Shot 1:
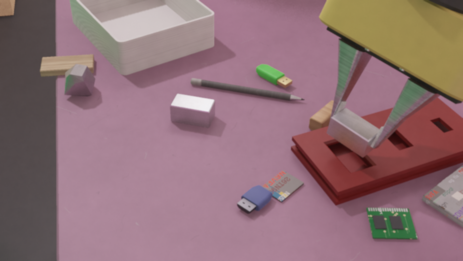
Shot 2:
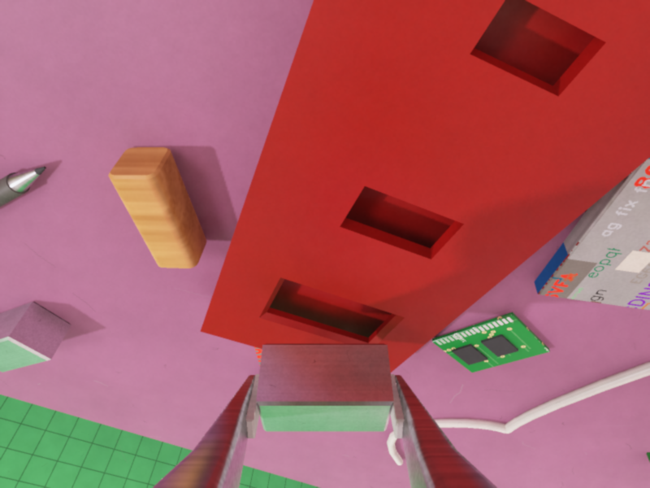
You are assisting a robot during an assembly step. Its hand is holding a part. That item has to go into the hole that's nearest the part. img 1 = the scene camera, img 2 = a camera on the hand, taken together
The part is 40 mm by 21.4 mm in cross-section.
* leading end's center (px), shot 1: [351, 140]
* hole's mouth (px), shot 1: [349, 153]
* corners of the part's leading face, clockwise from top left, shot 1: [327, 134], [340, 124], [374, 147], [362, 157]
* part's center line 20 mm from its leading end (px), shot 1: [356, 123]
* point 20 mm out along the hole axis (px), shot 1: [352, 136]
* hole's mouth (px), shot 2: [329, 317]
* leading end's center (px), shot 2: [325, 358]
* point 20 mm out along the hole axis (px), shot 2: [323, 368]
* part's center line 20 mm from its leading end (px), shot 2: [325, 417]
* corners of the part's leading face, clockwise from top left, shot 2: [266, 343], [383, 343], [378, 372], [271, 372]
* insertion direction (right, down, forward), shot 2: [0.11, -0.73, 0.68]
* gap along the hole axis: 16 mm
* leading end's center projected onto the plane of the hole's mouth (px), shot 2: [329, 319]
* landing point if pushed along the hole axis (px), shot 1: [348, 154]
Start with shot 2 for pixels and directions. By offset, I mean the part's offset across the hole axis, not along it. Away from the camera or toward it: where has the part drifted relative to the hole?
Away from it
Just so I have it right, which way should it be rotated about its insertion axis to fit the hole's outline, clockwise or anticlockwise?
Clockwise
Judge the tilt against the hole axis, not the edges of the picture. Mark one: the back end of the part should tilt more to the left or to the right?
left
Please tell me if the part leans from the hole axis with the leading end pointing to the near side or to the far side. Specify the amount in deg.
far side, 1°
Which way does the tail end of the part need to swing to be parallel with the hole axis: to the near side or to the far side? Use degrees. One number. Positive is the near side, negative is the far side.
-1
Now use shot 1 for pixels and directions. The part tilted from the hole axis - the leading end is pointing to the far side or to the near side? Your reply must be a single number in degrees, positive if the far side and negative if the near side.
+2
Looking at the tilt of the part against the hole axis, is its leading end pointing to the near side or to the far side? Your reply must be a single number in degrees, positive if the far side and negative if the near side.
+2
